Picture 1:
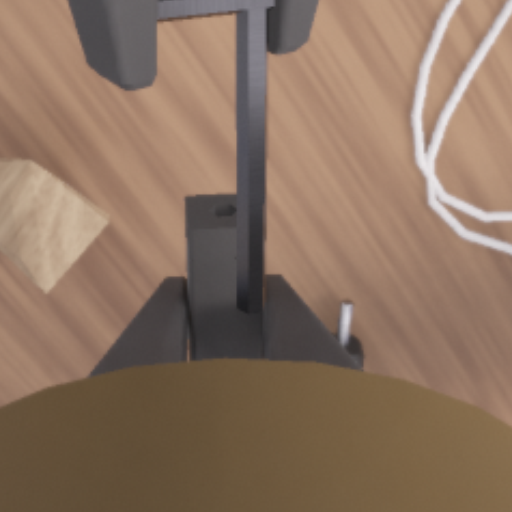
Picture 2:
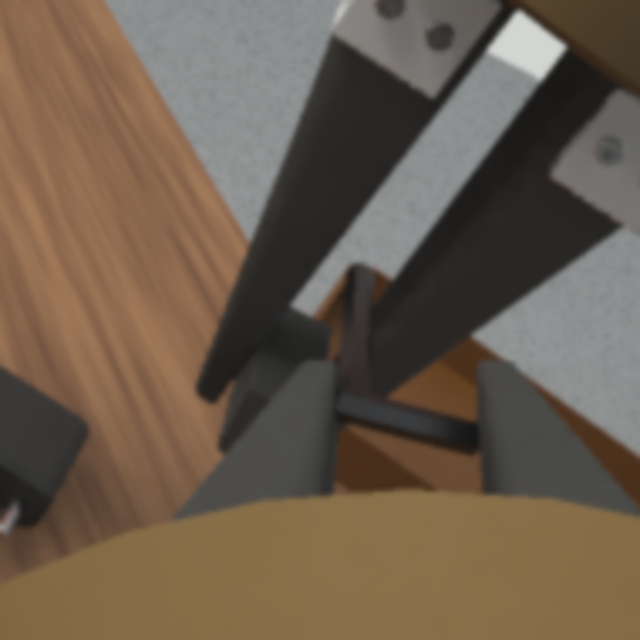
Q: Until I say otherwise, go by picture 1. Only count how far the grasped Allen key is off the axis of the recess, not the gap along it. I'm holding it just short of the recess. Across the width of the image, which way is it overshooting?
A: To the right.
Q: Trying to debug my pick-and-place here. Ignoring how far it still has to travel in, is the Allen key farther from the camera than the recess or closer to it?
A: Closer
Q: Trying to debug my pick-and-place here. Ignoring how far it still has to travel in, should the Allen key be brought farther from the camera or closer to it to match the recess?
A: Farther
